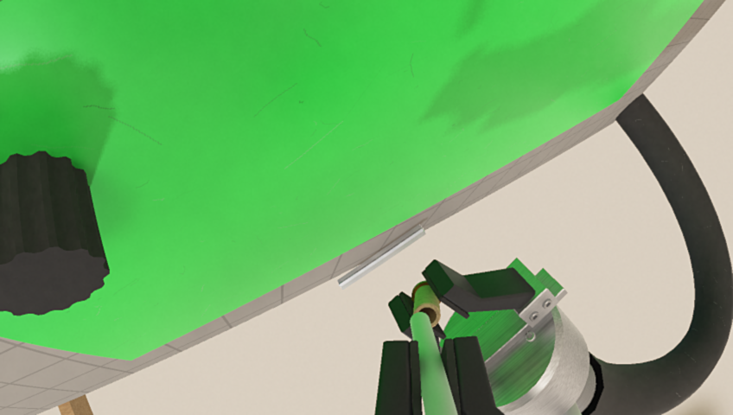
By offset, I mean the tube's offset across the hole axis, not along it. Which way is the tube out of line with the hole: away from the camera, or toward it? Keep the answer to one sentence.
It is out of line toward the camera.
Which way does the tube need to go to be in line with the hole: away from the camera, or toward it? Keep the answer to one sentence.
It needs to go away from the camera.
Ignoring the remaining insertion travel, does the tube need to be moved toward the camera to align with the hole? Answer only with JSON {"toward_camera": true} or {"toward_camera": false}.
{"toward_camera": false}
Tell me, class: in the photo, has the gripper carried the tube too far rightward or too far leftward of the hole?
It has carried it too far leftward.
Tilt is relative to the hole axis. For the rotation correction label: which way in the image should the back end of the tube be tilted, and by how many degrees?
Left, 6°
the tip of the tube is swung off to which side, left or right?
left
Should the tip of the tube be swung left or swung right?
It should be swung right.
